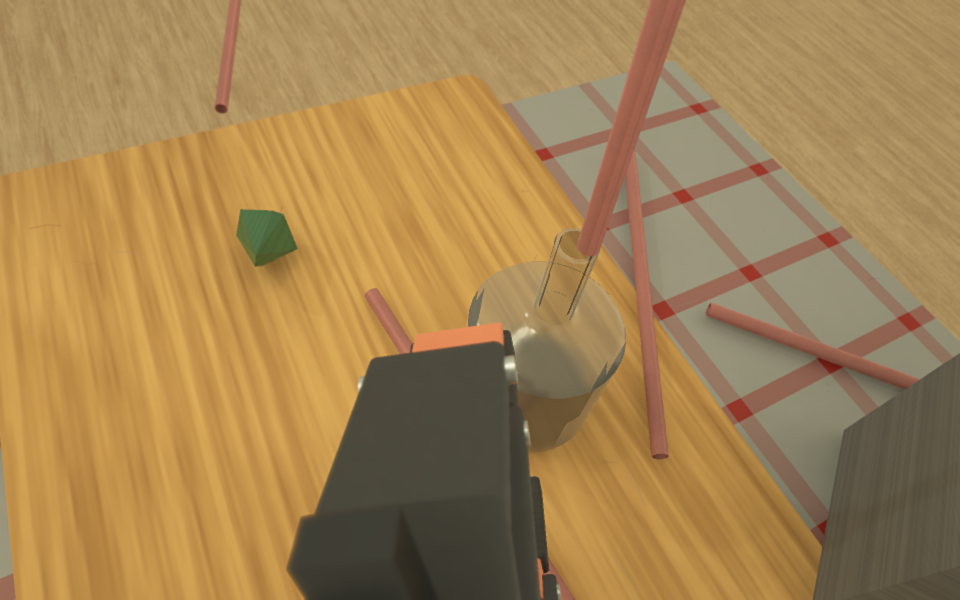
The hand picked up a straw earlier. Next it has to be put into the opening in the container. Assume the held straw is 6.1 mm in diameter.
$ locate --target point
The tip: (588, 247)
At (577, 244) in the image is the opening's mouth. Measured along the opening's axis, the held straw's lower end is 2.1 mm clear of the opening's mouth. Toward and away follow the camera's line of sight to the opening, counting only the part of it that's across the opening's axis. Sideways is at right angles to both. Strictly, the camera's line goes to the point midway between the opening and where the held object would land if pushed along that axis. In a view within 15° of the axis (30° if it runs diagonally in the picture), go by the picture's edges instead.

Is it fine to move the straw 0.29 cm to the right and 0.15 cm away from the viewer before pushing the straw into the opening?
No. That move goes the wrong way. Swing the straw's top 3° to the right and 2° toward the viewer, pivoting on its tip. Shift the straw 0.29 cm to the left and 0.15 cm away from the viewer. Then push it straight in.

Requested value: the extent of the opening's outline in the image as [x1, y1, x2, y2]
[559, 230, 595, 259]

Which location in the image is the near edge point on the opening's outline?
(572, 257)

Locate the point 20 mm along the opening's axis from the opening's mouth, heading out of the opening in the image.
(596, 192)

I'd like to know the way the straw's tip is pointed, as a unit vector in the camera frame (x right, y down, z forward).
[-0.08, 0.60, 0.79]

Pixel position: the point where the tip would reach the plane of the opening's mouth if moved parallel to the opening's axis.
(586, 252)

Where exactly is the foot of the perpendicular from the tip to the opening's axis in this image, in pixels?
(579, 239)

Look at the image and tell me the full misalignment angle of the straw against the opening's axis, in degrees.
4°
